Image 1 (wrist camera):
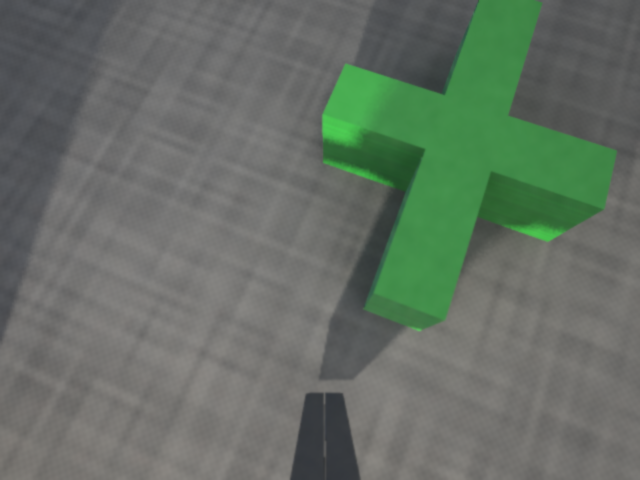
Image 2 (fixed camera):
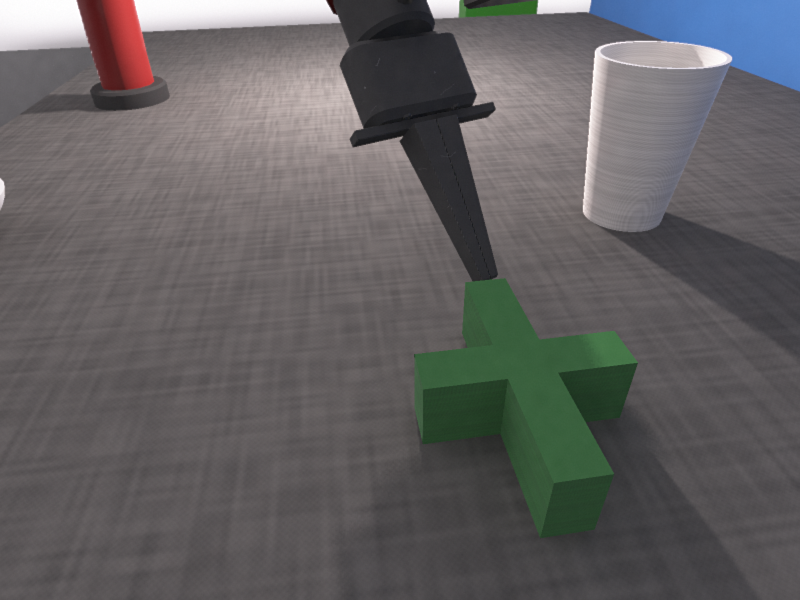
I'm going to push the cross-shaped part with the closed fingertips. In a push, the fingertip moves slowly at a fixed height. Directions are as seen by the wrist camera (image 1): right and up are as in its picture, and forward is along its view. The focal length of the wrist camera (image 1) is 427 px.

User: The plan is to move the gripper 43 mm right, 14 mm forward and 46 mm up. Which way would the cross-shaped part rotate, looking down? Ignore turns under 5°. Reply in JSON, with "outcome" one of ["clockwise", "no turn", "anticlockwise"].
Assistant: {"outcome": "anticlockwise"}
